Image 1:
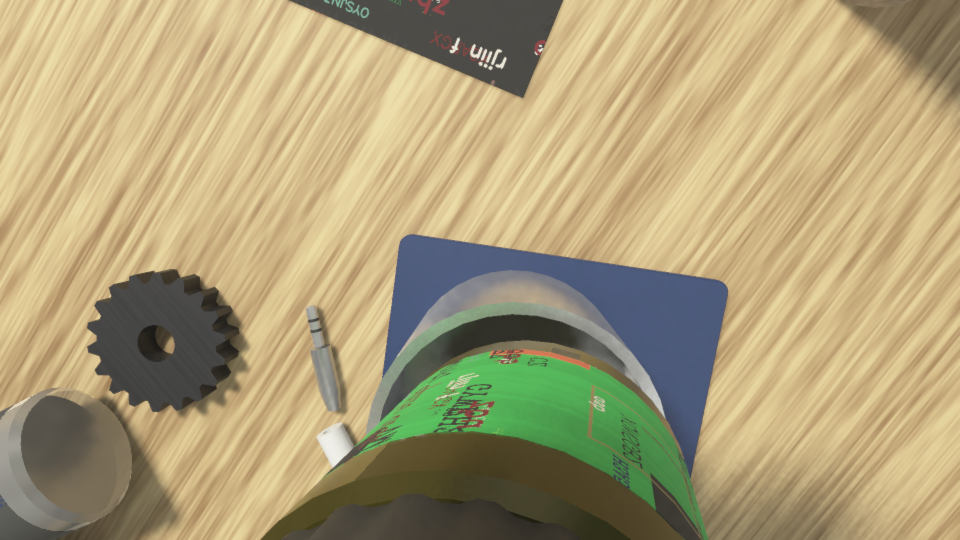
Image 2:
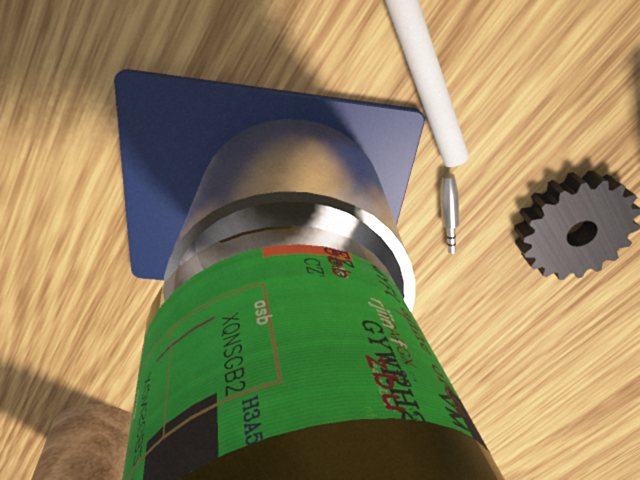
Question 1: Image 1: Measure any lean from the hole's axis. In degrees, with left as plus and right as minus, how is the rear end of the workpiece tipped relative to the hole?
+9.3°
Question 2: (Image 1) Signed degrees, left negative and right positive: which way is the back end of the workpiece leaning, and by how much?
-9.3°
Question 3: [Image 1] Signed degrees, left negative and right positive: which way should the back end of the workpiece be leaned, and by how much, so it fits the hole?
+9.3°
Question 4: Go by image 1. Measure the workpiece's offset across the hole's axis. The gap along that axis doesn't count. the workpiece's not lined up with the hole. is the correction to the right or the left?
to the left
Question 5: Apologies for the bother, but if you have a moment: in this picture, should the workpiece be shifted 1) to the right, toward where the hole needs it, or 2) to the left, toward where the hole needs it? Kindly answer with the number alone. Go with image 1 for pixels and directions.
2
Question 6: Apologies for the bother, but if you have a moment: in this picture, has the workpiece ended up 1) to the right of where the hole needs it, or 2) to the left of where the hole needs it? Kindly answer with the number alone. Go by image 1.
1
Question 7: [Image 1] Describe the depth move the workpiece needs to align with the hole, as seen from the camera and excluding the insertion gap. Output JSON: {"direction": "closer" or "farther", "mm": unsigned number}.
{"direction": "closer", "mm": 2.3}
